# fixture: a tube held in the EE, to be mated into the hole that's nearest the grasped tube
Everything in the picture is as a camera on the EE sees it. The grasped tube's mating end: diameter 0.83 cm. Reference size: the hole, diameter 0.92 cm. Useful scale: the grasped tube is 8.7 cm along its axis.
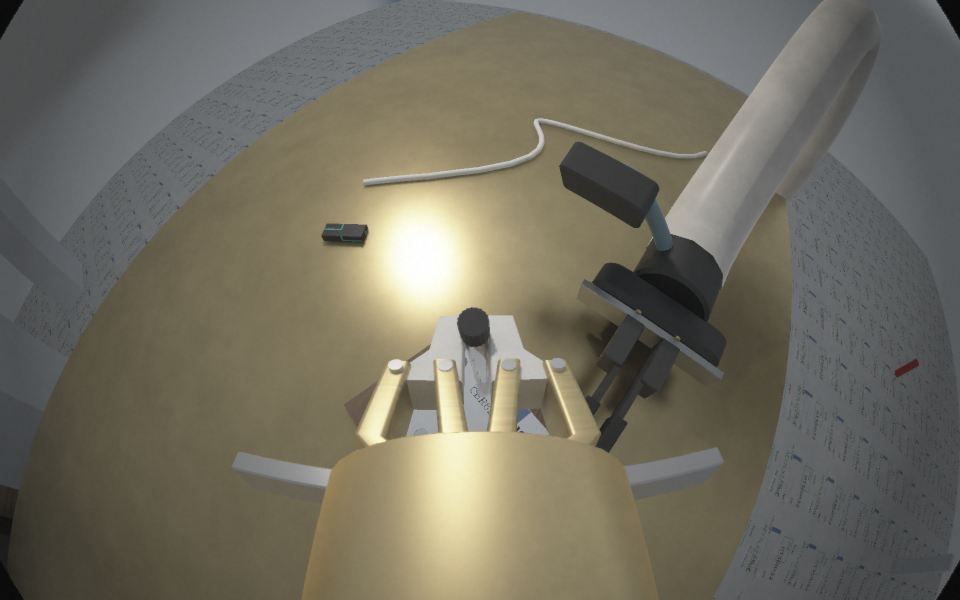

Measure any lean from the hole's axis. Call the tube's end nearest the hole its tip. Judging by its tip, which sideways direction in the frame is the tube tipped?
Right
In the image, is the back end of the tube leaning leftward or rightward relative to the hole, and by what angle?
Leftward, 4°
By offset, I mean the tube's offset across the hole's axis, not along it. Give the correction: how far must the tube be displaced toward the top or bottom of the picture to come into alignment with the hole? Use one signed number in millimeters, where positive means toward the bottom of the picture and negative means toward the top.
-2.9 mm
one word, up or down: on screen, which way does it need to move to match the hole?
up
